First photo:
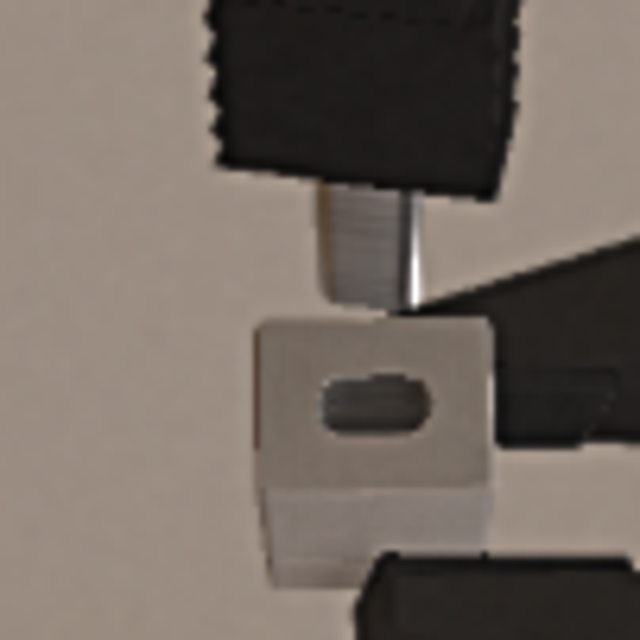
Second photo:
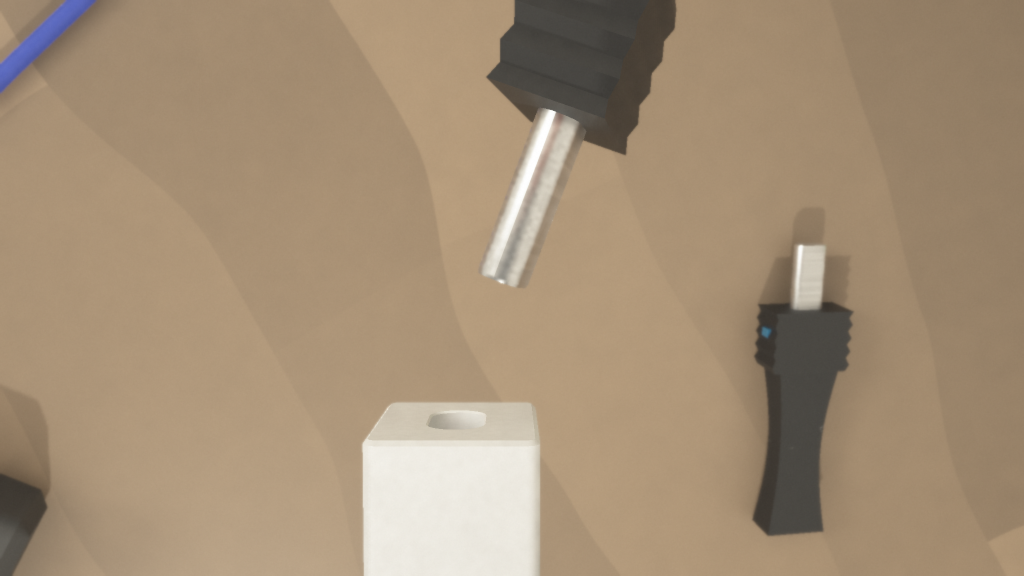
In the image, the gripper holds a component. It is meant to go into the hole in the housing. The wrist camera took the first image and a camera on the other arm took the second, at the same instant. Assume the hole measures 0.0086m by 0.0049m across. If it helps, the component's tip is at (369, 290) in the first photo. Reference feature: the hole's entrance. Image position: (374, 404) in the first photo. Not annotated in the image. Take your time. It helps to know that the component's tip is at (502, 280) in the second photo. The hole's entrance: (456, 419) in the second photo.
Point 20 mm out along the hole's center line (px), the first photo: (373, 301)
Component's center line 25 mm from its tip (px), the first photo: (366, 25)
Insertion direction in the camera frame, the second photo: [0.00, 1.00, 0.06]
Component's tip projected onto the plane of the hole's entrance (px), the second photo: (502, 419)
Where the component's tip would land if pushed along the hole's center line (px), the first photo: (370, 354)

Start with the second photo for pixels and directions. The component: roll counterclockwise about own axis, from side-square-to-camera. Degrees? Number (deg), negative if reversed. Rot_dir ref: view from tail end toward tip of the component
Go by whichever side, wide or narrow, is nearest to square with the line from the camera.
-12

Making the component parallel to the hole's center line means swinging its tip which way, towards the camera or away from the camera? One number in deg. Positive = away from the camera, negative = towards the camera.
-1

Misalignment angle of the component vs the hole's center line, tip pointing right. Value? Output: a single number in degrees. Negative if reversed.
-21

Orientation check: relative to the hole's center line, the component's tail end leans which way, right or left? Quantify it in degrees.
Right, 21°

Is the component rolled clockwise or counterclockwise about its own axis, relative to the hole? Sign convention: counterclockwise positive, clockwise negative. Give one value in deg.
-12
